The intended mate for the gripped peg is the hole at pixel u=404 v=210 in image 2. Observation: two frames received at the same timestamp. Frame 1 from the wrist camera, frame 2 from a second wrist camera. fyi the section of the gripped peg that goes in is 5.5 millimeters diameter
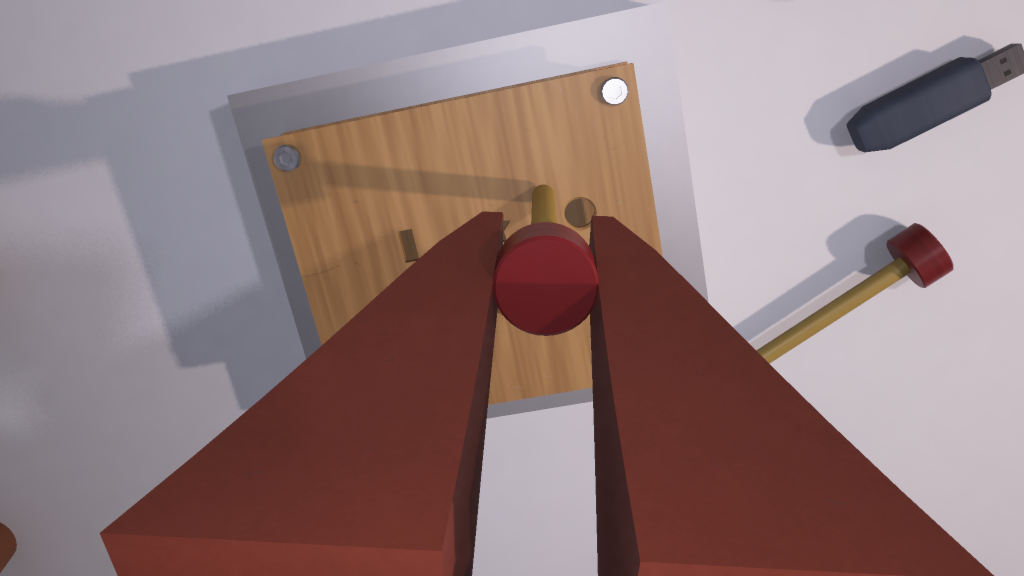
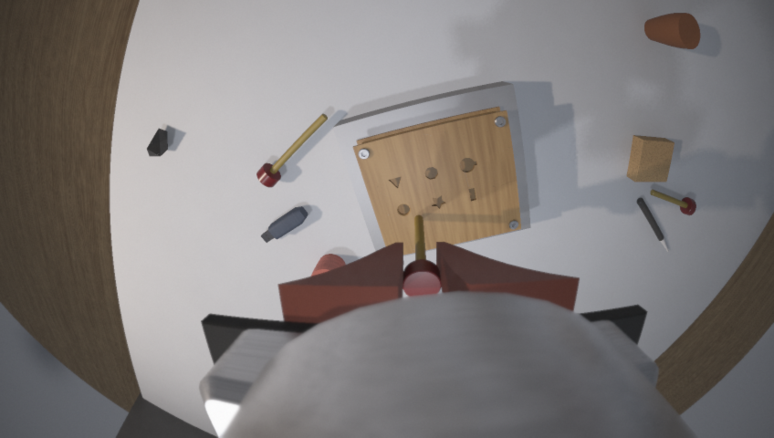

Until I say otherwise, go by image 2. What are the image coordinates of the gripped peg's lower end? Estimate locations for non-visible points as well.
(418, 218)

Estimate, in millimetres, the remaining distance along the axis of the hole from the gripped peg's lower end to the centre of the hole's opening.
2 mm

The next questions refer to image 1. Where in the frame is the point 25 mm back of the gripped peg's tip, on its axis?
(544, 219)

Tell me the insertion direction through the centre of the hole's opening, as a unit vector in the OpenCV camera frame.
[0.04, -0.30, 0.95]

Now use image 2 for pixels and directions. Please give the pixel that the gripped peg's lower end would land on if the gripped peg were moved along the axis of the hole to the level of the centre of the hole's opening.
(418, 216)

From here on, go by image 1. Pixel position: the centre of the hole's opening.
(579, 213)

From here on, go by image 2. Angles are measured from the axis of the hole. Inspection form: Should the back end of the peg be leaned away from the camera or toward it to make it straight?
The back end should be leaned 1.9° away from the camera.

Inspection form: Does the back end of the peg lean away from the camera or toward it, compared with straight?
The back end leans 1.9° toward the camera.

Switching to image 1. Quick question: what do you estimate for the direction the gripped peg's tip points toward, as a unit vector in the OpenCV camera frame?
[0.03, -0.33, 0.94]

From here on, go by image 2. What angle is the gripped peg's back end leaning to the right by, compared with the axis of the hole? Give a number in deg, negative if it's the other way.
-0.7

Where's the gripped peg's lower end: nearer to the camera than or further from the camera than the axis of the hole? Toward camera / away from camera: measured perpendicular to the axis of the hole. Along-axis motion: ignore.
further

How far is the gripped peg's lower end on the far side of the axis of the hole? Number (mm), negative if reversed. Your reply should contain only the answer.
5

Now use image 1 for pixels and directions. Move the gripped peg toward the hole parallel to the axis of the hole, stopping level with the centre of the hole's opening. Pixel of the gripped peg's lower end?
(543, 193)

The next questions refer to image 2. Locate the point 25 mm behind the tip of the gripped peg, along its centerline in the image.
(419, 237)

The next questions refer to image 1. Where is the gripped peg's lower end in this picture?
(543, 194)

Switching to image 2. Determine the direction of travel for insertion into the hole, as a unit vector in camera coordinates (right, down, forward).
[0.05, -0.47, 0.88]

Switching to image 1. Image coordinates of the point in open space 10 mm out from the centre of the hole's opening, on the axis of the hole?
(581, 222)

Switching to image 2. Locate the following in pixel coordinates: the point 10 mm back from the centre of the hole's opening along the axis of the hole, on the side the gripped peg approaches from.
(403, 217)

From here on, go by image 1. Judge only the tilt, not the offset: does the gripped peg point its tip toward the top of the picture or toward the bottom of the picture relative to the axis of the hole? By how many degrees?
up, 1.9 degrees

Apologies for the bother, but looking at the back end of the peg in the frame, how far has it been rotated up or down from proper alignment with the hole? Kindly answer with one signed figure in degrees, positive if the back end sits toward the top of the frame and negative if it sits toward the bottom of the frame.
-1.9°
